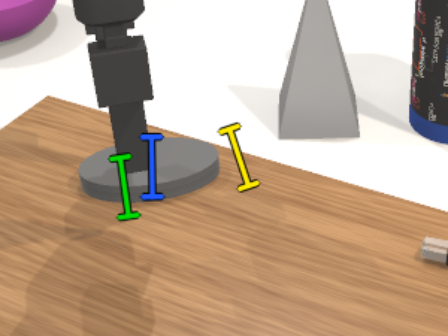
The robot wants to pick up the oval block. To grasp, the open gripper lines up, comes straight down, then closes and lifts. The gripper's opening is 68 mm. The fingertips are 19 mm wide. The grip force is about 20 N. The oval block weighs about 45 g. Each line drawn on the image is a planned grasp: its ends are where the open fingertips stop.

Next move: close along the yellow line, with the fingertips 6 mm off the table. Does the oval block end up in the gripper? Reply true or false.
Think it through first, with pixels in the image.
Open fingertips: (229, 129) and (248, 185)
Way in: clear.
Between the pads: nothing. They close 4 mm to the side of it.
Answer: false
